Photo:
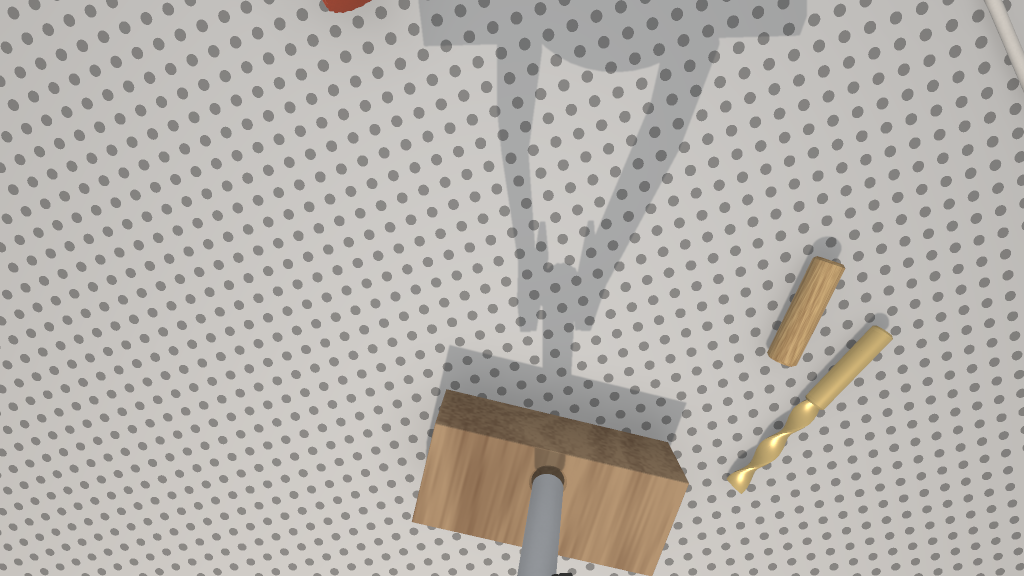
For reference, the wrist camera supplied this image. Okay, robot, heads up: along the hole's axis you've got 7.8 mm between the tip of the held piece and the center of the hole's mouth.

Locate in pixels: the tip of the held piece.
[548, 485]
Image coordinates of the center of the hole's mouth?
[548, 482]
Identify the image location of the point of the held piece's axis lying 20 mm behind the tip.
[543, 518]
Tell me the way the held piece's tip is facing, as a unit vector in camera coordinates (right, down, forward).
[0.15, -0.31, 0.94]
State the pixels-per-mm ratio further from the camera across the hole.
1.9
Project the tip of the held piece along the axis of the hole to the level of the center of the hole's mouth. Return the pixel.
[547, 474]
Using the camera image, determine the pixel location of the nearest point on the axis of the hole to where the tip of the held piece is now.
[548, 493]
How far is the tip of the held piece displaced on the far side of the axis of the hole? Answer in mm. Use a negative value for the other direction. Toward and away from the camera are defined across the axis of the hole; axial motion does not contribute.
-4
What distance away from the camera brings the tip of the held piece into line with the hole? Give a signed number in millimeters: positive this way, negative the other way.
4
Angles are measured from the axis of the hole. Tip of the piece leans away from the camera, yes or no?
No
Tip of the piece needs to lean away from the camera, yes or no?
Yes
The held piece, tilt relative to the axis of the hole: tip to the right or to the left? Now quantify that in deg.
Right, 8°
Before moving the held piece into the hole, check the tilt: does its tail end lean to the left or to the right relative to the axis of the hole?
Left
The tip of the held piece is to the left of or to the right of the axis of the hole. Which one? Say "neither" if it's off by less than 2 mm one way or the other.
neither
